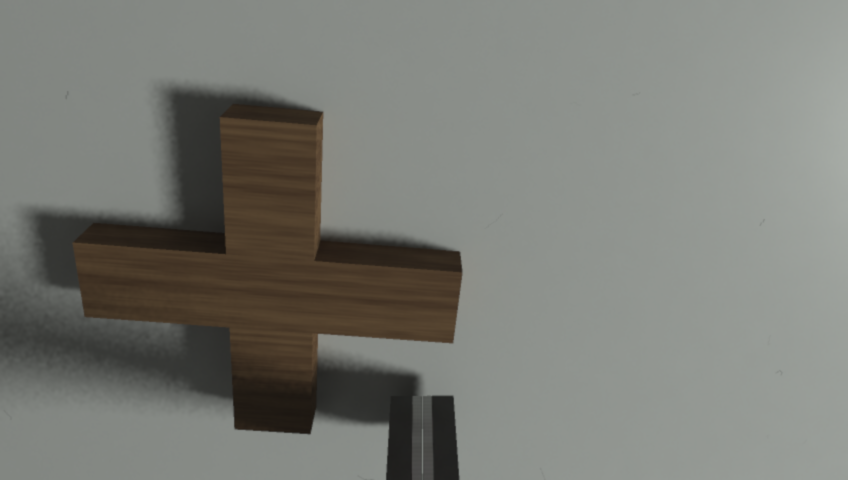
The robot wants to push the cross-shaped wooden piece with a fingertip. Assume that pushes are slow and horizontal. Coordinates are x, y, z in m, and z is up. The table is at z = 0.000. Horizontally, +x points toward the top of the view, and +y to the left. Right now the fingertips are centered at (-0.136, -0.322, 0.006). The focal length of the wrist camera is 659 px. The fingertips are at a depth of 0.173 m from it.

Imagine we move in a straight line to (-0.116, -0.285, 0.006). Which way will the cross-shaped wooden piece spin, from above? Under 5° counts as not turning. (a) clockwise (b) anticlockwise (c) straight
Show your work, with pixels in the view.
The push goes from (422, 420) to (270, 357).
In the view, it goes mostly left.
The center of mass is at (275, 283).
The push's line passes below the center of mass.
Pushing left, below the center of mass, turns it clockwise.
Answer: a
